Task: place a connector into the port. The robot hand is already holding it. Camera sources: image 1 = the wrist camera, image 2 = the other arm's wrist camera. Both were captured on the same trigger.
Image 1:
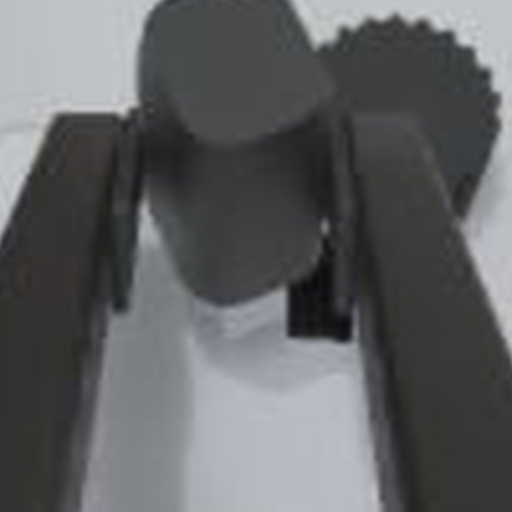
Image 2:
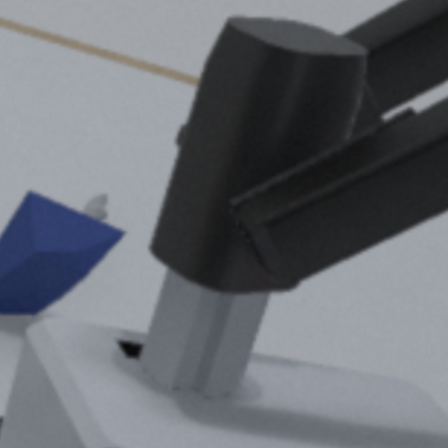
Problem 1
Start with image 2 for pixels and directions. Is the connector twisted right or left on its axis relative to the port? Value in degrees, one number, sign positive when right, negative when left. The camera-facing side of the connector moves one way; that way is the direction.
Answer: 26.8
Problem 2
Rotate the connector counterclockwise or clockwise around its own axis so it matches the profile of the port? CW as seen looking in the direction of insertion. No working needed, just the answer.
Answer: Clockwise
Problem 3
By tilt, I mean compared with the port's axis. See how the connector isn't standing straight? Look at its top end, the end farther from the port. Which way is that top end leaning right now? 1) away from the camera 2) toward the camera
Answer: 2
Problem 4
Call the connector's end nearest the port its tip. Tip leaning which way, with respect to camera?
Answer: Away from the camera.
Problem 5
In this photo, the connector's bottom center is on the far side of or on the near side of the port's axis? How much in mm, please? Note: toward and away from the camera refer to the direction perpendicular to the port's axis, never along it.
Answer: 9 mm to the near side
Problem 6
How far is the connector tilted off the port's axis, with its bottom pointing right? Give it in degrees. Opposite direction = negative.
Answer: -1.5
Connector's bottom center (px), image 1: [232, 280]
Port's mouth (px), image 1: [321, 286]
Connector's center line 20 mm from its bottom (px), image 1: [233, 193]
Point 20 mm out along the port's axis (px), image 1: [346, 201]
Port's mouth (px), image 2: [164, 355]
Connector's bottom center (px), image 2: [188, 376]
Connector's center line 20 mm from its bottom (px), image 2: [234, 233]
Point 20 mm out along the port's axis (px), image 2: [204, 213]
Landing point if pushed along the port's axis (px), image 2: [186, 383]
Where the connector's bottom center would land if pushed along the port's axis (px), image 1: [232, 284]
